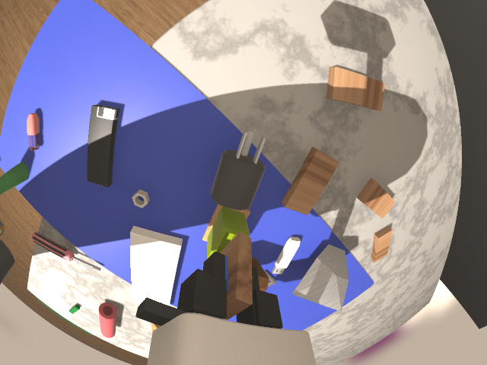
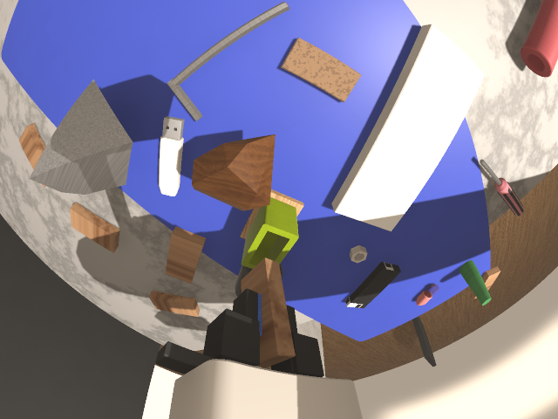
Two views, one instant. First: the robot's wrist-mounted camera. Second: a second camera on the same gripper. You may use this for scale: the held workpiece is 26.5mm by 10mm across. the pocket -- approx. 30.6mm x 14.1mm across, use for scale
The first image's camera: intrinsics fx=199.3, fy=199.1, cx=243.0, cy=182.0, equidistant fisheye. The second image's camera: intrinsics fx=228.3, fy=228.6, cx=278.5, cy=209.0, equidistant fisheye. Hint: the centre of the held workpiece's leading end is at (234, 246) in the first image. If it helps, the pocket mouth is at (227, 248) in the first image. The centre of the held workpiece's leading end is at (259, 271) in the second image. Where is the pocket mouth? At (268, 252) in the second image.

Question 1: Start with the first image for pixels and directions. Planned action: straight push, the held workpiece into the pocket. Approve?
Not yet. Swing the held workpiece's back end 8 deg to the right and 4 deg further from the camera, pivoting on its tip. Roll it 12 deg anticlockwise, as seen from its back end. Shift the held workpiece 5.7 mm to the left and 9.1 mm further from the camera. Then push it straight in.
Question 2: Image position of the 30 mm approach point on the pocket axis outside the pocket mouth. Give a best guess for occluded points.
(230, 277)
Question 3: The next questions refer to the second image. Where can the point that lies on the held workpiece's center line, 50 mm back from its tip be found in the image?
(267, 351)
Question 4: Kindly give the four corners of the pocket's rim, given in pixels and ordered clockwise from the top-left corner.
(267, 230), (290, 239), (268, 269), (248, 263)
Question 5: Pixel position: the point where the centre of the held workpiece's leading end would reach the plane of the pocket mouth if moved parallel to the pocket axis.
(259, 262)
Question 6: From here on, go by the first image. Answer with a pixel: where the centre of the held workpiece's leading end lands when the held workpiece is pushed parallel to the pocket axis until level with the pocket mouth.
(233, 239)
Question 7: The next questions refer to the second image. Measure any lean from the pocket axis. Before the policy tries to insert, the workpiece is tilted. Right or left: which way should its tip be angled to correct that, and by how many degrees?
Right, 9 degrees
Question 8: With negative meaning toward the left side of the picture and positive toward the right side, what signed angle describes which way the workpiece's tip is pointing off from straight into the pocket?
-9°
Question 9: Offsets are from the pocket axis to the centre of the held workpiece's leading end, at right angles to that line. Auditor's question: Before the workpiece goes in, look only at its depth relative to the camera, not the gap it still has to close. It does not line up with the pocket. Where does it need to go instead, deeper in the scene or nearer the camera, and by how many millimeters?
Nearer the camera, 9.8 mm
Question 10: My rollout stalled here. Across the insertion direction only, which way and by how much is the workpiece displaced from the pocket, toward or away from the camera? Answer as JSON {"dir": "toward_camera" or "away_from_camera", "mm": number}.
{"dir": "away_from_camera", "mm": 9.8}
